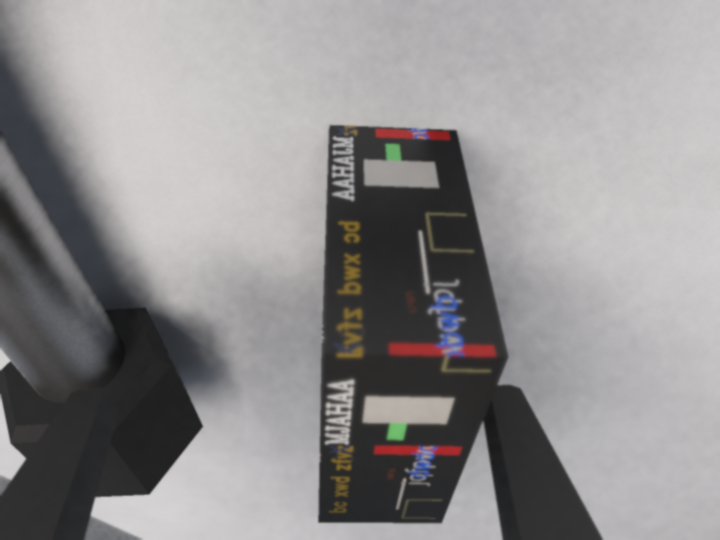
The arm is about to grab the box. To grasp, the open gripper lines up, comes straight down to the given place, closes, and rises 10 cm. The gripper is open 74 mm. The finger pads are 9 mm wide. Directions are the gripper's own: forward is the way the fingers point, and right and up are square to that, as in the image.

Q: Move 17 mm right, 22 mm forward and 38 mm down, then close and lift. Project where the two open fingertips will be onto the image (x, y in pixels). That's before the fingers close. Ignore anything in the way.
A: [238, 401] and [510, 398]

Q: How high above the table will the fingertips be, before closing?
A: 27 mm

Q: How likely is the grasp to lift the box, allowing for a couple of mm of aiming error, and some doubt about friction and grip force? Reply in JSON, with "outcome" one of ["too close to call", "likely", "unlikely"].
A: {"outcome": "too close to call"}
